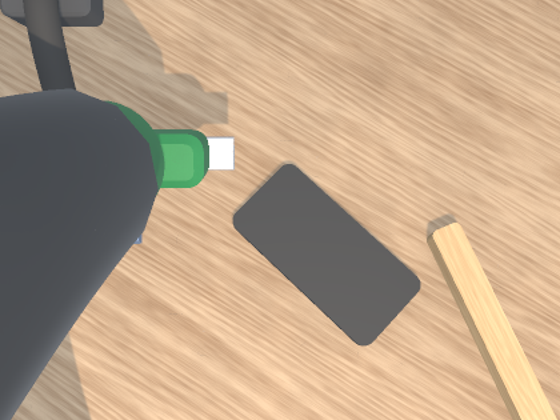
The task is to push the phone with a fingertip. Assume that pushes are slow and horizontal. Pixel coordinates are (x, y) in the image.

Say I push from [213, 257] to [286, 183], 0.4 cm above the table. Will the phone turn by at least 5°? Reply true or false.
true
